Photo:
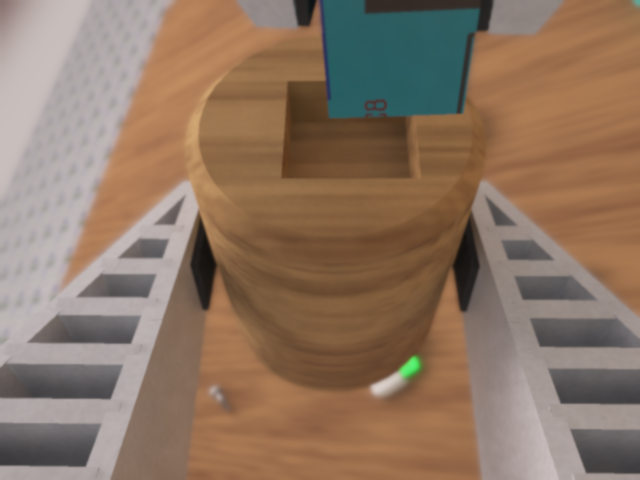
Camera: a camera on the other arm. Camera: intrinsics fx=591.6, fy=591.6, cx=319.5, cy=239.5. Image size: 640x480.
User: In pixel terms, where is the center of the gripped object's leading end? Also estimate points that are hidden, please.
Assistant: (393, 79)
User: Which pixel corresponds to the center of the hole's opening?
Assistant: (350, 126)
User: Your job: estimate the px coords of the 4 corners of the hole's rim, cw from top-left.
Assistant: (287, 81), (411, 80), (421, 178), (281, 178)
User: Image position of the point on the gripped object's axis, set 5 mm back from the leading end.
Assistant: (394, 41)
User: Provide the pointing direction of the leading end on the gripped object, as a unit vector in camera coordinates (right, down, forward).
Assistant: [0.08, 0.58, 0.81]
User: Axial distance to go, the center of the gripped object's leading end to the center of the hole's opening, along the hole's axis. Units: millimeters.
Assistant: 11.9 mm
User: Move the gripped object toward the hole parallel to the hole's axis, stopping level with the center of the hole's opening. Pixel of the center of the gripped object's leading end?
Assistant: (385, 148)
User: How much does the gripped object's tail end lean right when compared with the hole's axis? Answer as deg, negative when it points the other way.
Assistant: -4
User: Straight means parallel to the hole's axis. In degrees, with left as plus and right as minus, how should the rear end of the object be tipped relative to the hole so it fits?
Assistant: -4°
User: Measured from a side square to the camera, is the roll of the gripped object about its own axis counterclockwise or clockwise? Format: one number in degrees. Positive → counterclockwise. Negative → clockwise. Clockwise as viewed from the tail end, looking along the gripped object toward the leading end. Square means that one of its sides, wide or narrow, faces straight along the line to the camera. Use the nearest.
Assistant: 3
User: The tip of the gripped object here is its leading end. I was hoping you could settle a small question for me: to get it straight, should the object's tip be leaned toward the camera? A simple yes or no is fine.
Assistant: No
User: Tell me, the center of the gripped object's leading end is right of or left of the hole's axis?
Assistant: right
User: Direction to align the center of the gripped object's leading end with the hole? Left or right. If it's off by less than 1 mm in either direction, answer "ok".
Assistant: left
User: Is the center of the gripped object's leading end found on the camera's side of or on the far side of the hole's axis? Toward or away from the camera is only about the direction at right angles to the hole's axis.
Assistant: camera's side
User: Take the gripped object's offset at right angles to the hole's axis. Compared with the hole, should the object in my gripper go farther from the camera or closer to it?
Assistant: It should go farther from the camera.
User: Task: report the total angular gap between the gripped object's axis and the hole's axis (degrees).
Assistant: 4 degrees
